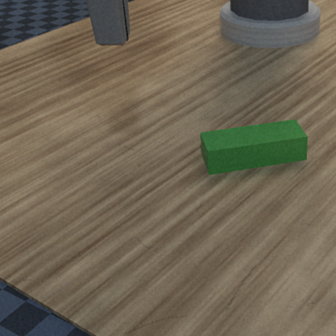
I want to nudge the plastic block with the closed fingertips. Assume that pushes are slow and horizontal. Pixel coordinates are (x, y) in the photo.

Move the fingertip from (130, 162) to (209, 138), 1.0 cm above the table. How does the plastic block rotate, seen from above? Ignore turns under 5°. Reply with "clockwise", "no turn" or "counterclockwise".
clockwise
